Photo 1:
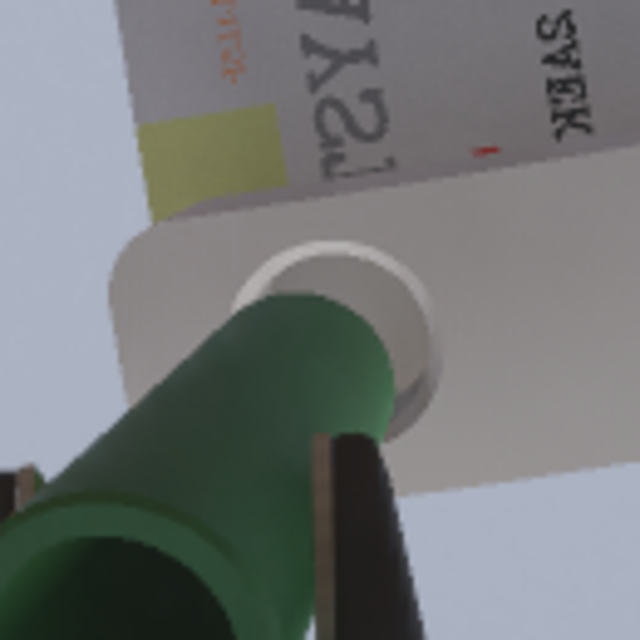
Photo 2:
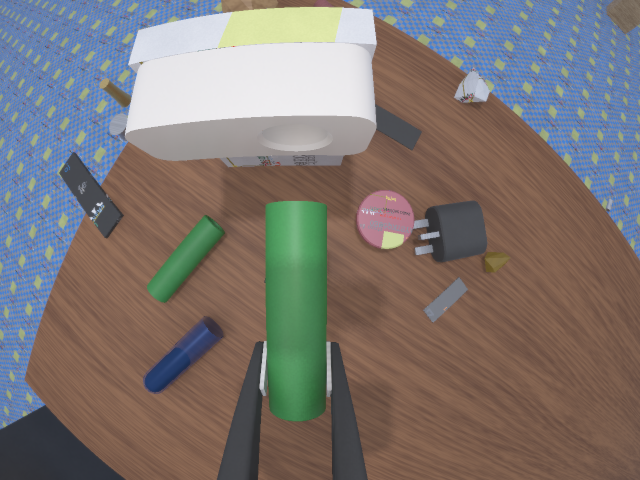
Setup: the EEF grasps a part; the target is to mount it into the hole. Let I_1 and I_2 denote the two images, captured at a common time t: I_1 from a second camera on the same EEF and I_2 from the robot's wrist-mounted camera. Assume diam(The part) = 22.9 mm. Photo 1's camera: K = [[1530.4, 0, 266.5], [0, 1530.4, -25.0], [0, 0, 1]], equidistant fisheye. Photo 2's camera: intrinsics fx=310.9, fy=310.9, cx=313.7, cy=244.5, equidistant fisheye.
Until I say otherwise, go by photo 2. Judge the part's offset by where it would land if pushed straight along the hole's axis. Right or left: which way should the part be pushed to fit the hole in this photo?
It should be pushed to the left.

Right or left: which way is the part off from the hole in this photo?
It's off to the right.

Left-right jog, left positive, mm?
0.8 mm
